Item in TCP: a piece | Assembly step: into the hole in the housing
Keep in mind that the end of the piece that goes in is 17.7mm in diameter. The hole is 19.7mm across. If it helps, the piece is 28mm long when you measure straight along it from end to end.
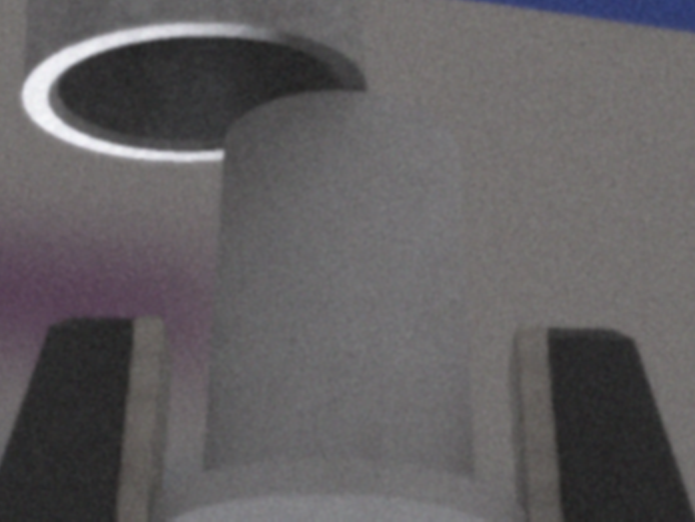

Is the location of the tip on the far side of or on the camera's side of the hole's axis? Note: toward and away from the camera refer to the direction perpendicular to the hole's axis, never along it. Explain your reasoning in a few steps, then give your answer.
Tip at [340, 152], hole at [196, 98]
Gap along the axis ≈ 1.6 mm
Pushed straight in, it lands at [339, 133]
Its miss has a component of 41.0 px away from the camera
Scale that way ≈ 5.24 px/mm
Offset = 41.0 / 5.24 = 7.8 mm
Answer: Far side
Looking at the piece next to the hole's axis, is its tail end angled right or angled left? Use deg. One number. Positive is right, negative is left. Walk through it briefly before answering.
Tip at [340, 152]
20 mm back along its center line: [338, 424]
If it were straight, that would be at [360, 436]
The difference has a component of 22.5 px left
At about 14.93 px/mm, that's 22.5 / 14.93 = 1.5 mm
Its tail end leans asin(1.5 / 20) = 4° that way, so its tip points right
Answer: -4
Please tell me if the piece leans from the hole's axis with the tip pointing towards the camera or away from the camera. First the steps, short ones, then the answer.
If it were straight, the piece would be seen about 69° from end-on
It's seen about 61° from end-on
Its tail end leans 69 - 61 = 8° towards the camera, so its tip points away from the camera
Answer: Away
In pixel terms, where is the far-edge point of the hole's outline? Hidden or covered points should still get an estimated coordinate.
[203, 149]
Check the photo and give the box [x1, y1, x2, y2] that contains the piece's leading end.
[223, 91, 458, 207]
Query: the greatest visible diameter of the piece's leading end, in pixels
235 px
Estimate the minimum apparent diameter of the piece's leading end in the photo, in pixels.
116 px
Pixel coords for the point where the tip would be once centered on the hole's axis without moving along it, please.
[196, 119]
